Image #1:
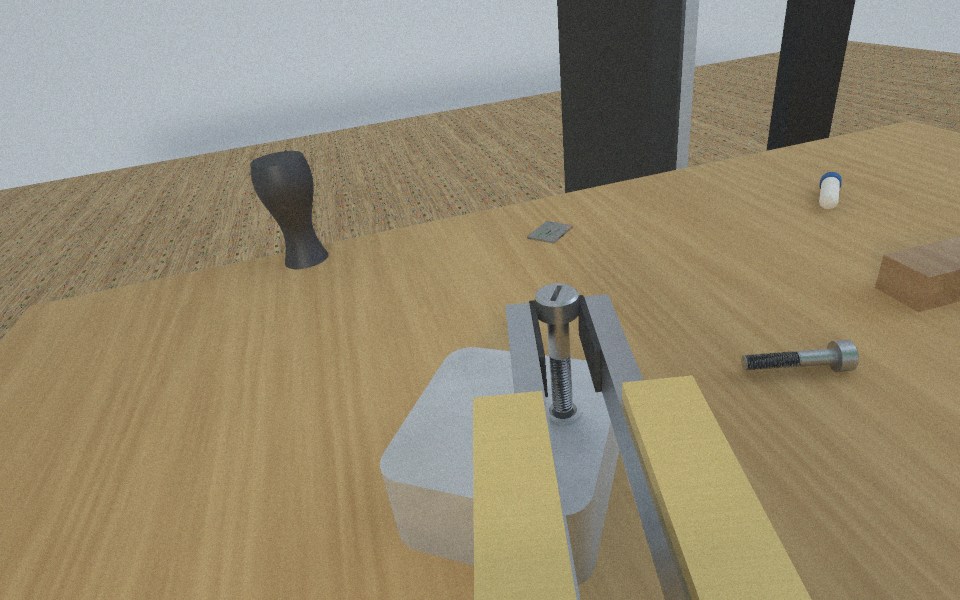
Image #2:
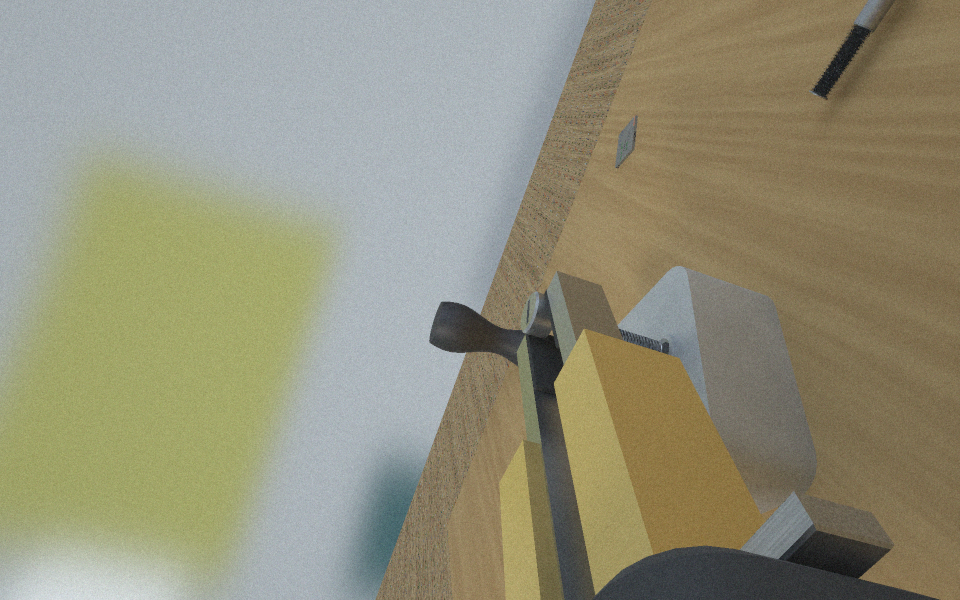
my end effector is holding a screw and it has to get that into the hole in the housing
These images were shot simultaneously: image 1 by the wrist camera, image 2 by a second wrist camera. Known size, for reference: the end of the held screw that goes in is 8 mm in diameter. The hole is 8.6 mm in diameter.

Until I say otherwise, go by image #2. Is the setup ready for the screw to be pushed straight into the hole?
Yes. It's lined up and straight, so slide it straight in.
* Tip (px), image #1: (562, 406)
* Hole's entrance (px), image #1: (562, 409)
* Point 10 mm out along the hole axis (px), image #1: (561, 389)
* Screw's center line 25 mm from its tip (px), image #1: (559, 354)
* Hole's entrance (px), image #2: (660, 352)
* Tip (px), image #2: (656, 351)
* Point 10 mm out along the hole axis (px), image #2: (636, 345)
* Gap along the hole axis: 1.6 mm
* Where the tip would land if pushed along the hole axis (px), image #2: (660, 352)
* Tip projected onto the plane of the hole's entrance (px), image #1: (562, 409)
